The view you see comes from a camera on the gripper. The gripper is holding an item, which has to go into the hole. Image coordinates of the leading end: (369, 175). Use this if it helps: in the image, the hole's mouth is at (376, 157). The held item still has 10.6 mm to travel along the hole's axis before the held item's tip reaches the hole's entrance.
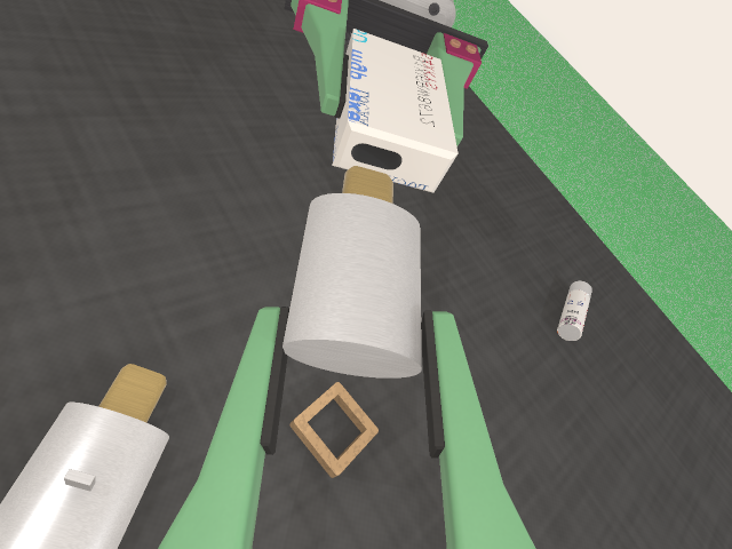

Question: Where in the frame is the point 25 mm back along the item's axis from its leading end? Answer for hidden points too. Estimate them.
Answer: (364, 238)
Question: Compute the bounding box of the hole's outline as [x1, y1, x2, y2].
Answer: [351, 143, 402, 170]
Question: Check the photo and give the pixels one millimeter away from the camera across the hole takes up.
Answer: 2.5
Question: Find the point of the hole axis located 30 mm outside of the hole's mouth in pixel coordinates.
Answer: (377, 225)
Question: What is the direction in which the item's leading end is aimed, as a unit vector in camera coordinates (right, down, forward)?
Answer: [0.06, -0.81, 0.58]
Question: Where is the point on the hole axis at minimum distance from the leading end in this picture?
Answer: (376, 179)
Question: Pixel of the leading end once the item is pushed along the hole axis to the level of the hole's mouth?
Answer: (369, 153)
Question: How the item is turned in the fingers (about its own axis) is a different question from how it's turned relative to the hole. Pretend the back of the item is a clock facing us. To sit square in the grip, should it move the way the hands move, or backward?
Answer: It should move backward, 14.7°.
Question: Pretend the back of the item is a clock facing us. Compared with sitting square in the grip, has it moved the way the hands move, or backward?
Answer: It has moved the way the hands move, 14.7°.
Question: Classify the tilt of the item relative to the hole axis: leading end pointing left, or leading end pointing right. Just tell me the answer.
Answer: right
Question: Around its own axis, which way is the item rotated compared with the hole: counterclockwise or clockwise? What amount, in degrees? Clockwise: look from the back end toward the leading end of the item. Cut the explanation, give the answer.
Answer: 2.1° counterclockwise
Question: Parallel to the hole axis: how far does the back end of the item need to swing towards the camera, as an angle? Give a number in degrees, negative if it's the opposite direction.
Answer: 1.0
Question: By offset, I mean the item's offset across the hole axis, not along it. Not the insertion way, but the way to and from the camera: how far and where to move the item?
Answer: 1.2 mm farther from the camera
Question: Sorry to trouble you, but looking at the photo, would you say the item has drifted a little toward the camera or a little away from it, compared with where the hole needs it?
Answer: toward
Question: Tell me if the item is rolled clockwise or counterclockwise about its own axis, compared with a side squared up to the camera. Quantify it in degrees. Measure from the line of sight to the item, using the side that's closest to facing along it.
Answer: 13.1° clockwise
